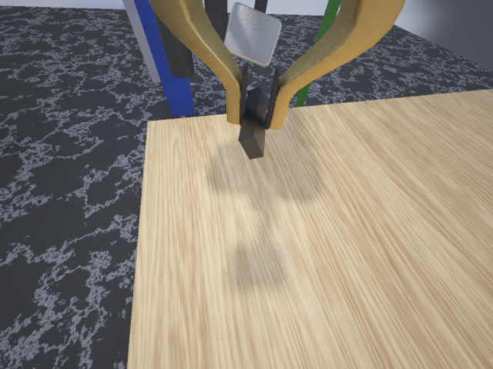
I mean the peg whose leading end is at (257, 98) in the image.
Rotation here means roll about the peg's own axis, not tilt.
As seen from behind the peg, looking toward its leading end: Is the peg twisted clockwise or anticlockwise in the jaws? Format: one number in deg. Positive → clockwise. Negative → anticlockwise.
-27
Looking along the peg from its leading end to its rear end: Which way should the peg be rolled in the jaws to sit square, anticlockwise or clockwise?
anticlockwise
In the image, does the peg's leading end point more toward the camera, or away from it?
away
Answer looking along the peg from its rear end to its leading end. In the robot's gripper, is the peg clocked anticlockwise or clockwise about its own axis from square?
anticlockwise
